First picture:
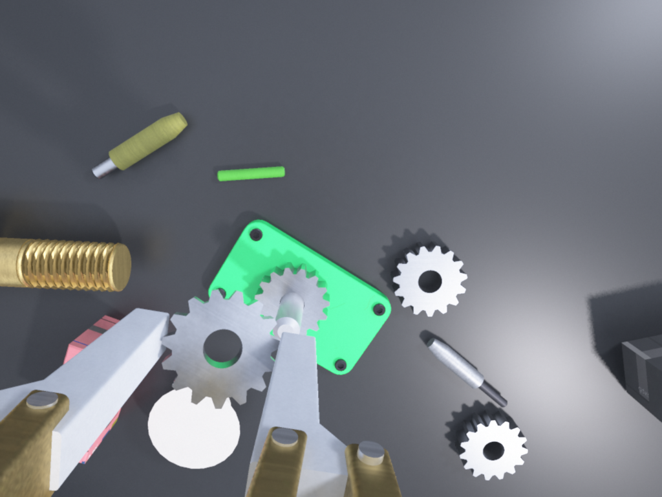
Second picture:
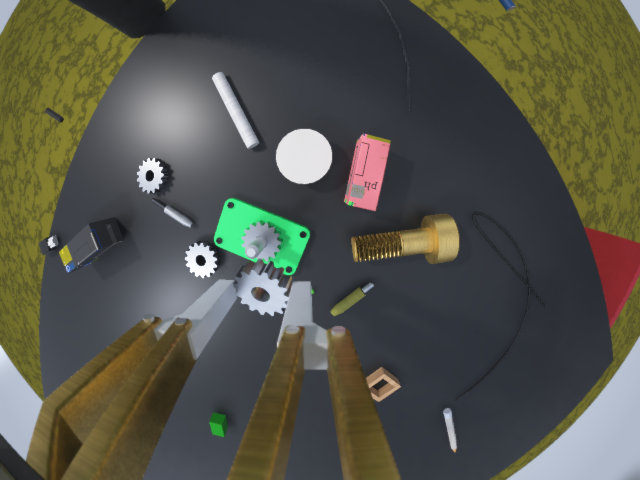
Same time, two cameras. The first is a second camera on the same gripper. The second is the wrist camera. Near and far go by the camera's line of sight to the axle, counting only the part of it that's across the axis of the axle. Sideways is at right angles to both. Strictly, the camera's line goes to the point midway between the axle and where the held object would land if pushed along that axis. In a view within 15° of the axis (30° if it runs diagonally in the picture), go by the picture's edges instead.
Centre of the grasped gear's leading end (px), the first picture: (222, 343)
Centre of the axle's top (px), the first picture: (285, 332)
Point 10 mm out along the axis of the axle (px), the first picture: (283, 343)
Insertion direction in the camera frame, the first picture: [0.00, -0.22, 0.97]
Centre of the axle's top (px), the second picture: (251, 252)
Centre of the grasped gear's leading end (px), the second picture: (266, 282)
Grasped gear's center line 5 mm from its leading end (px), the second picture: (263, 288)
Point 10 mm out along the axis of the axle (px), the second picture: (247, 256)
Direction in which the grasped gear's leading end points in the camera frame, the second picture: [0.18, -0.51, 0.84]
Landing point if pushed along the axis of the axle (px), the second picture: (276, 263)
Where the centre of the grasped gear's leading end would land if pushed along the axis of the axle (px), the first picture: (242, 304)

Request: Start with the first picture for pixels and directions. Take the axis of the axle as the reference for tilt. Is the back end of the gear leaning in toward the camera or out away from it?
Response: toward

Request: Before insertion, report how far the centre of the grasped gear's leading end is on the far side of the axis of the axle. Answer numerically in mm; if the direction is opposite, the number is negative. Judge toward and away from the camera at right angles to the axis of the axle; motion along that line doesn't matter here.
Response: -4.5

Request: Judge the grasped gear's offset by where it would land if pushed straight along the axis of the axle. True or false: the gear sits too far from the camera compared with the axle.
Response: False

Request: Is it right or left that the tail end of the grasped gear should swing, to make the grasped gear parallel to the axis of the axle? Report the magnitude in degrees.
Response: Left, 7 degrees

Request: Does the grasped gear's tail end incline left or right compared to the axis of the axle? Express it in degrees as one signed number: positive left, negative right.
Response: -7

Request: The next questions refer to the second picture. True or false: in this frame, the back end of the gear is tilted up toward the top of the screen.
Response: False

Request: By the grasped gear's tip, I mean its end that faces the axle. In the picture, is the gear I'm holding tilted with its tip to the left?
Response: No
